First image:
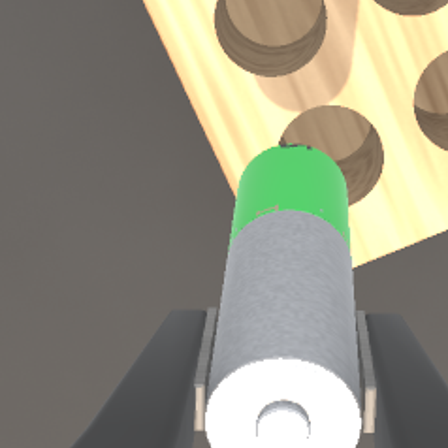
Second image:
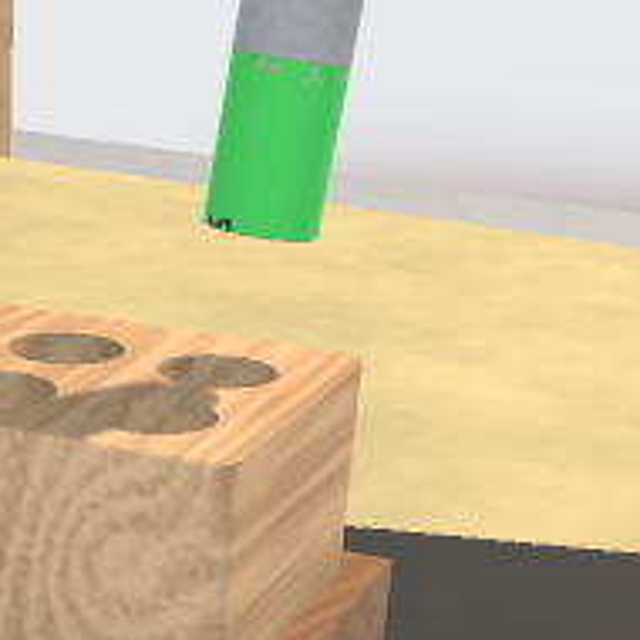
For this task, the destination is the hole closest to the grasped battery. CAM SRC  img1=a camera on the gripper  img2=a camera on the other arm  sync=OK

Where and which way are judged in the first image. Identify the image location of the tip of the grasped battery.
(292, 194)

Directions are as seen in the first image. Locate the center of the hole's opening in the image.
(330, 158)

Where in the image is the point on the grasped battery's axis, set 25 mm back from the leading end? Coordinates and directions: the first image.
(289, 263)

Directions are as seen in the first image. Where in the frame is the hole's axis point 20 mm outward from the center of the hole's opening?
(333, 188)

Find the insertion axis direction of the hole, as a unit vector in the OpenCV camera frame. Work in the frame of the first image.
[-0.02, -0.36, 0.93]

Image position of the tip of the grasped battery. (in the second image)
(259, 232)

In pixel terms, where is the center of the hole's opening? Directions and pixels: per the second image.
(217, 371)

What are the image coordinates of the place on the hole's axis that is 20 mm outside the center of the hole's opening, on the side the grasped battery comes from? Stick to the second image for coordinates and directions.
(226, 248)

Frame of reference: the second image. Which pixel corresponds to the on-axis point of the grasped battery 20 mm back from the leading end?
(284, 98)

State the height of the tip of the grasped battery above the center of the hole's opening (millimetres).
23.8

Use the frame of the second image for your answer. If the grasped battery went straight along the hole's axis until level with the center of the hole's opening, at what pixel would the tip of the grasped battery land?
(248, 380)

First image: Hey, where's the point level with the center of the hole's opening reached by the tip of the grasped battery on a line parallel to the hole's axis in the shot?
(292, 157)

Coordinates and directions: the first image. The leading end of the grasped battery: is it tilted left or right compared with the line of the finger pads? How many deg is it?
1 degree right

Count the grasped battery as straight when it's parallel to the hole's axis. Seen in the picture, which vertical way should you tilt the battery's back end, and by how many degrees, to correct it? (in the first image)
Up, 8°

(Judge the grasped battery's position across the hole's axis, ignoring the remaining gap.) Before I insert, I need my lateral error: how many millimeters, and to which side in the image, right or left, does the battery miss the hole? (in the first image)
7.0 mm, left

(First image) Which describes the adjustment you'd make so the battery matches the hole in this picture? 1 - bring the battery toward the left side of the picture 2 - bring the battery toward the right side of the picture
2

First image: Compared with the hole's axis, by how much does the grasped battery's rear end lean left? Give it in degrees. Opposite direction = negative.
+1

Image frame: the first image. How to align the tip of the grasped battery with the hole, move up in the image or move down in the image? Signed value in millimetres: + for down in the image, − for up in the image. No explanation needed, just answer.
+0.1

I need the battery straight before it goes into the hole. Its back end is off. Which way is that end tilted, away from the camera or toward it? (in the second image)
Away from the camera.

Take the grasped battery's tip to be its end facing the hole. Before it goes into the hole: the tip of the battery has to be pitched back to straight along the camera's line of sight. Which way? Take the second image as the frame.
Away from the lens

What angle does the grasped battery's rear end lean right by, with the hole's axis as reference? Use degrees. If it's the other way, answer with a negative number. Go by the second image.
+6
